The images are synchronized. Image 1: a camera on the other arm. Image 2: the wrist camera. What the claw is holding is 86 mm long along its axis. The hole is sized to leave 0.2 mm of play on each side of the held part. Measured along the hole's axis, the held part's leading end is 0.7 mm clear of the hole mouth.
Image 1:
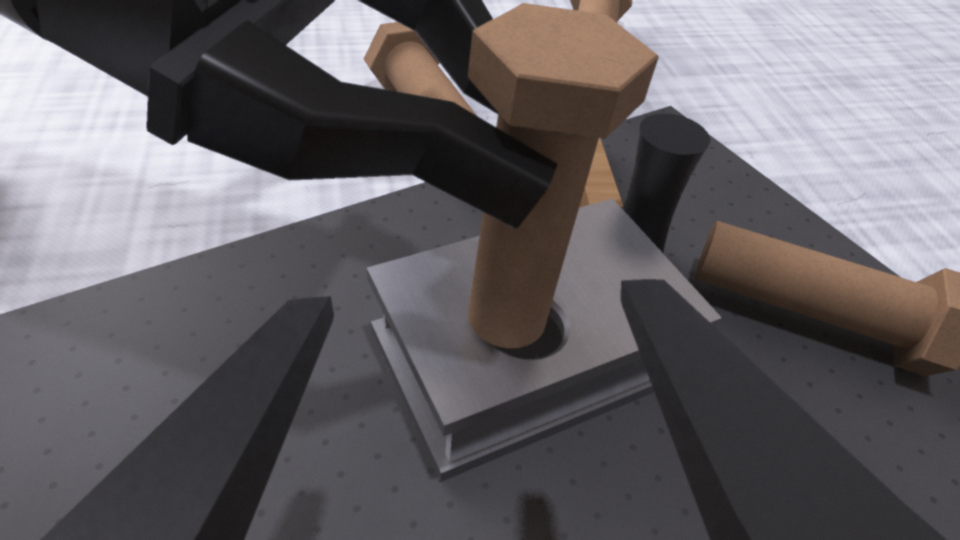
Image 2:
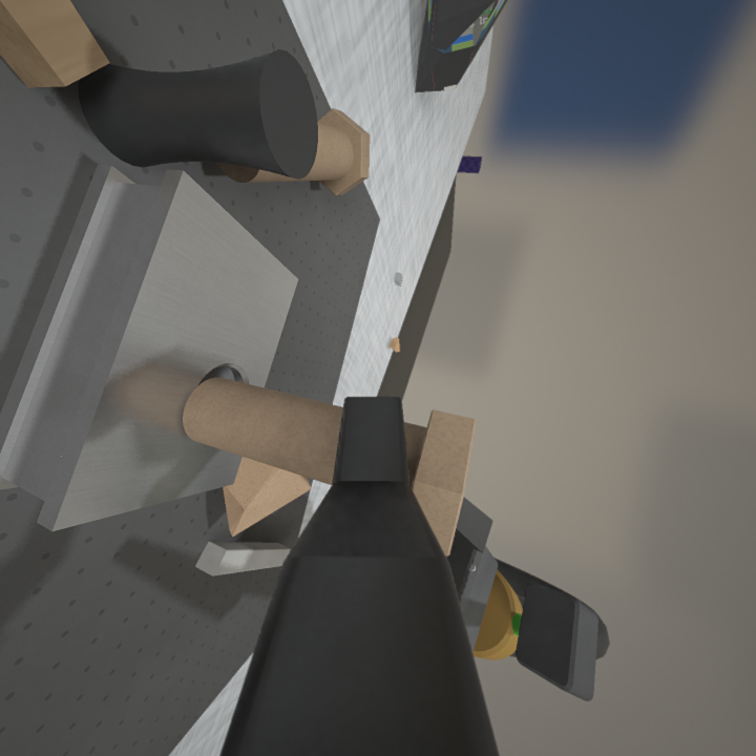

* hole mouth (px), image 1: (525, 323)
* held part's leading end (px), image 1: (506, 317)
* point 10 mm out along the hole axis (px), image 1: (530, 301)
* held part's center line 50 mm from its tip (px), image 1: (535, 183)
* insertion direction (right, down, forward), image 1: [-0.07, 0.69, 0.72]
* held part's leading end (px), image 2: (212, 409)
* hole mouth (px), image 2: (223, 398)
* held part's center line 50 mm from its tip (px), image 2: (341, 446)
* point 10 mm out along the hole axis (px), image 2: (245, 405)
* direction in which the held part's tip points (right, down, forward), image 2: [-0.94, -0.19, 0.27]
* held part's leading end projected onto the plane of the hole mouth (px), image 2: (211, 409)
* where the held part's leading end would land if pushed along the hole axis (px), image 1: (506, 318)

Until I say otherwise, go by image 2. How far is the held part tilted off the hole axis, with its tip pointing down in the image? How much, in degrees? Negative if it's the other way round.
+2.6

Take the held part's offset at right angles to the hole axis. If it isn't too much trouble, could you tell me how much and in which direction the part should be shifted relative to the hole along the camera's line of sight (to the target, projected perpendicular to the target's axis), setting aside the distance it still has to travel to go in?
3 mm away from the camera

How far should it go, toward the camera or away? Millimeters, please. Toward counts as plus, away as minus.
-3 mm

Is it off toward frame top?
No

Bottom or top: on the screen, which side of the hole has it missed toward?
bottom

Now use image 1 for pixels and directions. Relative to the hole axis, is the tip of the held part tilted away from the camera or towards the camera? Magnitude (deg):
towards, 1.9 degrees

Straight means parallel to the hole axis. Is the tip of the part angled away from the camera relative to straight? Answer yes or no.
no
